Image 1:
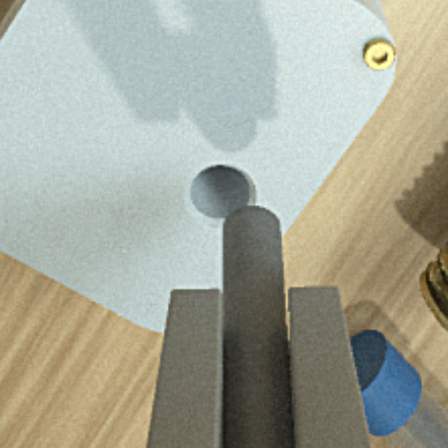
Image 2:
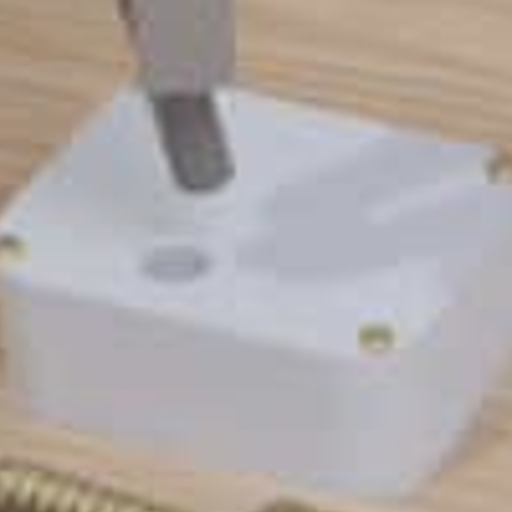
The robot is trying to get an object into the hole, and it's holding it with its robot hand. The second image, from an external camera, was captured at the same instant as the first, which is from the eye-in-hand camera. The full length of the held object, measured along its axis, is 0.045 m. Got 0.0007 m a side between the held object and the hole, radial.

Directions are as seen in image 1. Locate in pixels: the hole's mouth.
x=220, y=196
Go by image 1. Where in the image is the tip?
x=251, y=224
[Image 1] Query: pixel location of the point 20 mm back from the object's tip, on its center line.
x=255, y=333
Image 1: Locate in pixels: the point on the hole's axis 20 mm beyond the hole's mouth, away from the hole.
x=218, y=273
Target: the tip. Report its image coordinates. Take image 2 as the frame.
x=205, y=179
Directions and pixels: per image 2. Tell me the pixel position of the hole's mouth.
x=174, y=259
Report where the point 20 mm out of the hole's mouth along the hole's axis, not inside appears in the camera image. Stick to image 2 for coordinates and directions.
x=158, y=141
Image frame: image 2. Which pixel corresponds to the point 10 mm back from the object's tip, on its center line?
x=187, y=120
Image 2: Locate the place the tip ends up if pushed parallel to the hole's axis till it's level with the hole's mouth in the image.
x=216, y=274
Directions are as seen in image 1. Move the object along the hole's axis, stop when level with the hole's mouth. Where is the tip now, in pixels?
x=250, y=165
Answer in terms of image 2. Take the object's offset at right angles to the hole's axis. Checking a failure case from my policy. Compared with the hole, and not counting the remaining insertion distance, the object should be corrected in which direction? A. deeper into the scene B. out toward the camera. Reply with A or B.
A
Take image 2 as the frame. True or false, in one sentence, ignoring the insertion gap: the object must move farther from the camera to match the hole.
True, it must move farther from the camera.
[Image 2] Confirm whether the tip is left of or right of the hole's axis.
Right
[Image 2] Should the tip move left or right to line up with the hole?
Left
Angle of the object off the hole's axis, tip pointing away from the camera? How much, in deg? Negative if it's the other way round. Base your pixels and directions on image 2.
+0.9
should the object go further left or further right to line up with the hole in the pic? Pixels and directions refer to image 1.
further left
